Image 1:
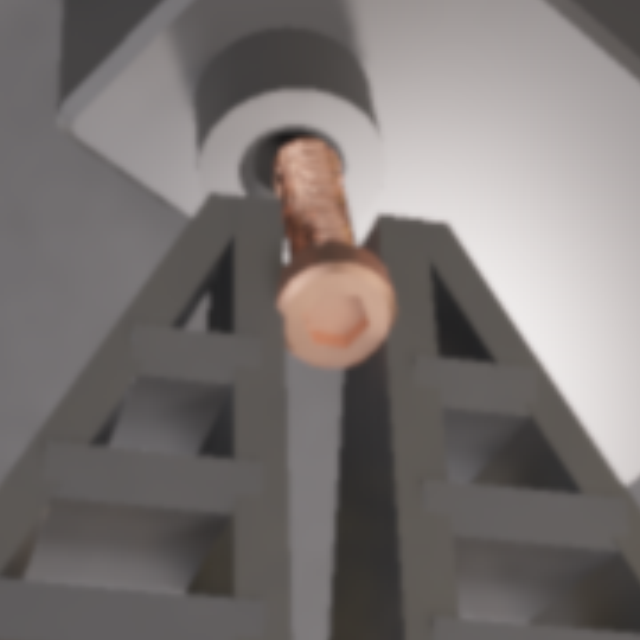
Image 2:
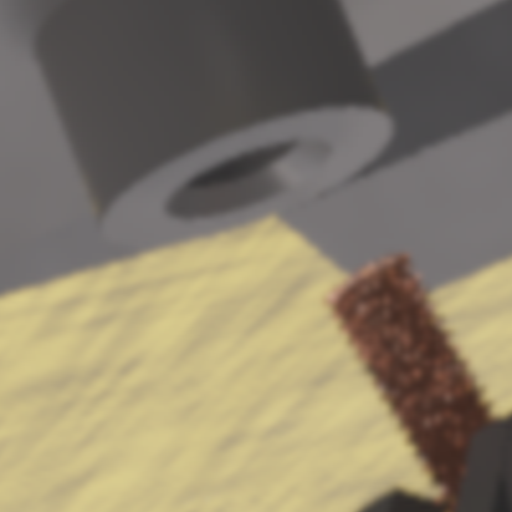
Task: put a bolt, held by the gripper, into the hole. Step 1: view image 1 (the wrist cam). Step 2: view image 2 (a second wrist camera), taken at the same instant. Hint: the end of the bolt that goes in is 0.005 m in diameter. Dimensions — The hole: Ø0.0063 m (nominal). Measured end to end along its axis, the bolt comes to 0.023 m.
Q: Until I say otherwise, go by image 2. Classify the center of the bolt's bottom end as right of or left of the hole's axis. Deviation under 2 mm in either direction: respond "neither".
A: Right
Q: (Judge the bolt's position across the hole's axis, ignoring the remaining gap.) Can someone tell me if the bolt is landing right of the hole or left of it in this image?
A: It's landing right of it.
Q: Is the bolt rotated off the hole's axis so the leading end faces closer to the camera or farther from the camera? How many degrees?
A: 4° closer
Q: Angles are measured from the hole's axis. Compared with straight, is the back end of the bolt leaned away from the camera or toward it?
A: Away from the camera
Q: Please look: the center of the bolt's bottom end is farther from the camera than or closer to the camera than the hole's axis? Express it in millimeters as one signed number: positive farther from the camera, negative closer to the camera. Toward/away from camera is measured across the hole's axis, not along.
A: +2.5
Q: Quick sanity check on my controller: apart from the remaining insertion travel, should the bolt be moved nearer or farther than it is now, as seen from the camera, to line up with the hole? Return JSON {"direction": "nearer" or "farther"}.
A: {"direction": "nearer"}
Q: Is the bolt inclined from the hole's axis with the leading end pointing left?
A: Yes
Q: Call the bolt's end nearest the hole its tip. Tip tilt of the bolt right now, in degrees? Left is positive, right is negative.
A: +8°
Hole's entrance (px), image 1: [292, 170]
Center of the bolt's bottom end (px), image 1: [306, 167]
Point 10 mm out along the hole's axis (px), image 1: [303, 244]
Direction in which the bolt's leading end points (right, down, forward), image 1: [-0.06, -0.41, 0.91]
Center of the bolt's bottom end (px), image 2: [364, 276]
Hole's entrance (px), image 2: [248, 179]
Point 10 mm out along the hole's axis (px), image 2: [321, 366]
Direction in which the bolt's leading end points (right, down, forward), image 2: [-0.49, -0.86, 0.14]
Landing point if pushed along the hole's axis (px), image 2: [320, 167]
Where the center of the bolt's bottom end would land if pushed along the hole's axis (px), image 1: [299, 124]
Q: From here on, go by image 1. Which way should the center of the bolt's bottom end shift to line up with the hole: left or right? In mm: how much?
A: 1.1 mm left
